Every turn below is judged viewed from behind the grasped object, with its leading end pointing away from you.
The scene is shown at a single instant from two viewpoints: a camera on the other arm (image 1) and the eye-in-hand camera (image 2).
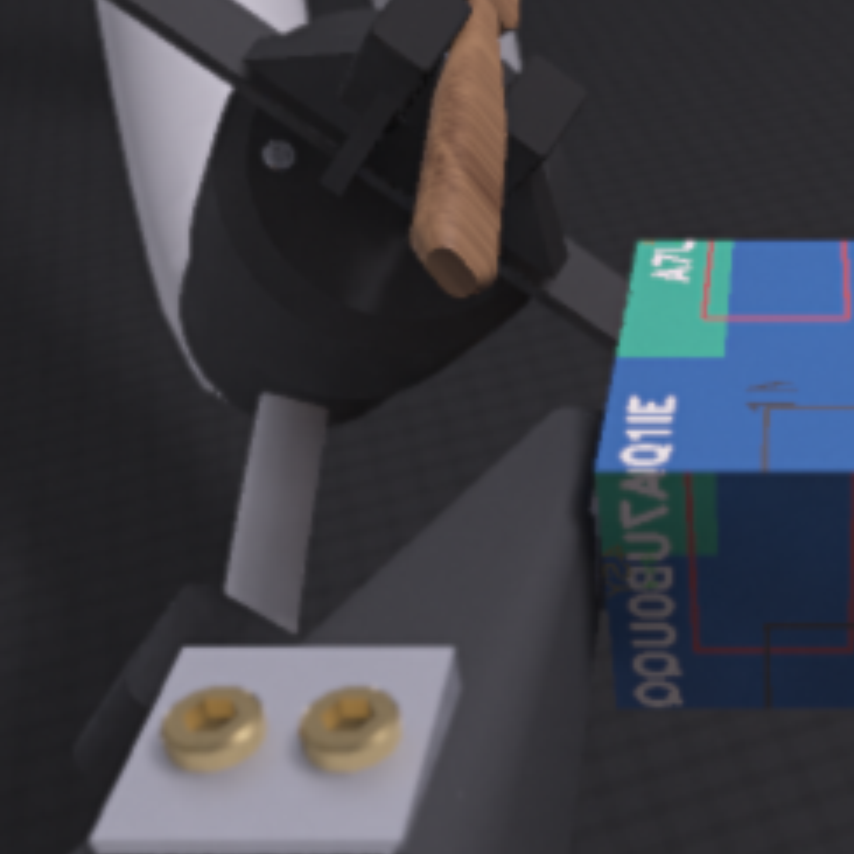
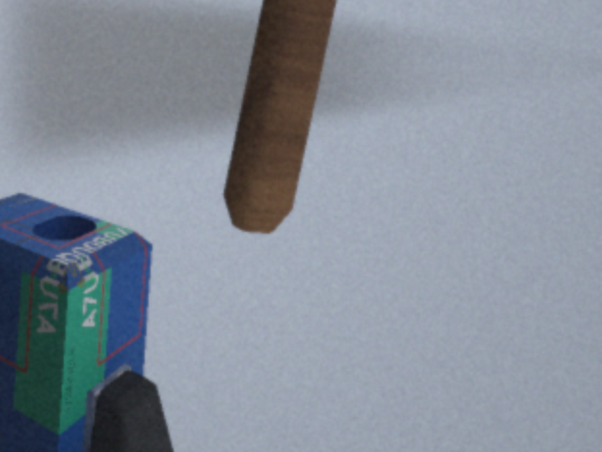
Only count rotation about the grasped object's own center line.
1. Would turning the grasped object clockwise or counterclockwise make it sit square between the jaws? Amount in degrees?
clockwise, 20.9°

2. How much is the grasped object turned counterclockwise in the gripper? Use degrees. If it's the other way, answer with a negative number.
20.9
